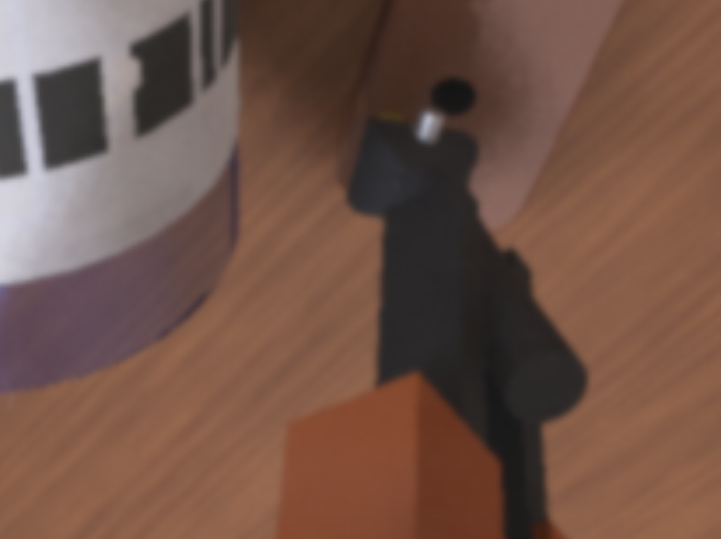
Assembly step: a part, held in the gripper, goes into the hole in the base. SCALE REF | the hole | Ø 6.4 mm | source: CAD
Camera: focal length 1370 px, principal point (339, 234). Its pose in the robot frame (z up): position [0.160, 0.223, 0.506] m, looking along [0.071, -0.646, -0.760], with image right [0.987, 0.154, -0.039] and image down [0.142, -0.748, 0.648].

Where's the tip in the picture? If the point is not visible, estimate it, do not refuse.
(385, 129)
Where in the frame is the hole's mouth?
(453, 97)
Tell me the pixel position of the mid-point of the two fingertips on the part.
(458, 240)
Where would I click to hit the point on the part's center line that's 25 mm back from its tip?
(438, 214)
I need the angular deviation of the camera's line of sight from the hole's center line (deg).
34.8
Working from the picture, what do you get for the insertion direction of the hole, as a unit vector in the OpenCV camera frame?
[0.04, -0.65, 0.76]
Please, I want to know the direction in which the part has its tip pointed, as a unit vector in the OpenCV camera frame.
[-0.23, -0.48, 0.85]
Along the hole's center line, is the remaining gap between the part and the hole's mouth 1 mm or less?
yes
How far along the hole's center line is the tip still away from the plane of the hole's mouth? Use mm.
1 mm
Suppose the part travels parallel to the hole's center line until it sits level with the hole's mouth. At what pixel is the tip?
(385, 125)
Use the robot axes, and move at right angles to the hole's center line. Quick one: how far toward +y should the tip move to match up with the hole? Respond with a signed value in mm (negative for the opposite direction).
6
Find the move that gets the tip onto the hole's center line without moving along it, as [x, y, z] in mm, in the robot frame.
[8.2, 6.2, 0.0]
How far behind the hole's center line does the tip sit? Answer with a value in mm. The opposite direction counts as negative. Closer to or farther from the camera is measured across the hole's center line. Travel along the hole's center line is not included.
4
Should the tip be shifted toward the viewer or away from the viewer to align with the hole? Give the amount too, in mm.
4 mm toward
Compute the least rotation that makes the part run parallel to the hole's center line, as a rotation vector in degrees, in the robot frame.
[13, -14, 0]
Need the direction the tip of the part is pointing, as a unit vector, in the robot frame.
[-0.24, -0.22, -0.95]
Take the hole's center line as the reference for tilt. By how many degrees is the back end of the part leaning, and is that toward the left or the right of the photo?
16.0°, toward the right.
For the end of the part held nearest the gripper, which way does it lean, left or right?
right
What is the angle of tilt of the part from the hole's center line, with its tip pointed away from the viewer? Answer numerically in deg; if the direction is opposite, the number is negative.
10.3
